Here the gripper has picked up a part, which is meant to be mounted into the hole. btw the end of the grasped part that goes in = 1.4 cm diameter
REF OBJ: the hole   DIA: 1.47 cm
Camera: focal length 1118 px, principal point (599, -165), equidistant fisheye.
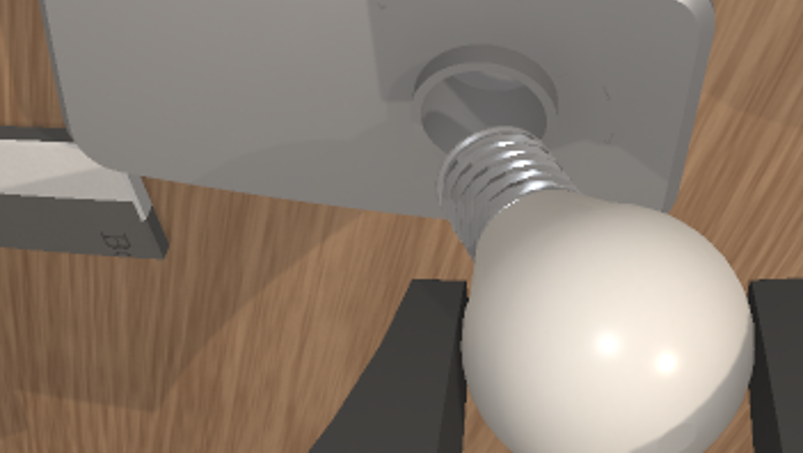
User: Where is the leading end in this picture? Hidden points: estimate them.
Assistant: (491, 174)

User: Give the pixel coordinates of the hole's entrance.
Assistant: (483, 119)

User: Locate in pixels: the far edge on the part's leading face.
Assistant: (490, 221)

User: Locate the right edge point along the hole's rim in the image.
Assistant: (546, 127)

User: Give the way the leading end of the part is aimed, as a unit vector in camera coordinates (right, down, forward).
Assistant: [-0.43, -0.28, 0.86]

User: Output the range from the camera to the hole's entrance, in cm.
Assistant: 13.1 cm

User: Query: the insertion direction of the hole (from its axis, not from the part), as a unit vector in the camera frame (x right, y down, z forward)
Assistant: [0.00, -0.45, 0.89]

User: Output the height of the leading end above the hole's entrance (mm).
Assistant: 6.0 mm

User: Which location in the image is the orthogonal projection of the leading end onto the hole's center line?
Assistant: (479, 154)

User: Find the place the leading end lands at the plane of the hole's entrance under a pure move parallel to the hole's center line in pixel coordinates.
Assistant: (495, 139)

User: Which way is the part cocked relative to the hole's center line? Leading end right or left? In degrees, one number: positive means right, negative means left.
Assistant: -24

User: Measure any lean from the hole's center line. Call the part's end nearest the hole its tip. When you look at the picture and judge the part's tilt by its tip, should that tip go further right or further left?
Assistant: The tip should go further right.

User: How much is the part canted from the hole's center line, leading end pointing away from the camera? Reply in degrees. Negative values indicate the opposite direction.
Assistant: 12

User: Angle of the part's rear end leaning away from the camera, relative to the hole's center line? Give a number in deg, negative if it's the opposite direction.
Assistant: -12

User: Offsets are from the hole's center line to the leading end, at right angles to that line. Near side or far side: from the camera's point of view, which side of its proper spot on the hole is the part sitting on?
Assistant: Far side

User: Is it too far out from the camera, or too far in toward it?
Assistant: Too far out from the camera, 2.9 mm.

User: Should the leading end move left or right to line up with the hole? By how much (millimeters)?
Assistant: left, 1.6 mm

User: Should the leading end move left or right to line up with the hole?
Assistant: left
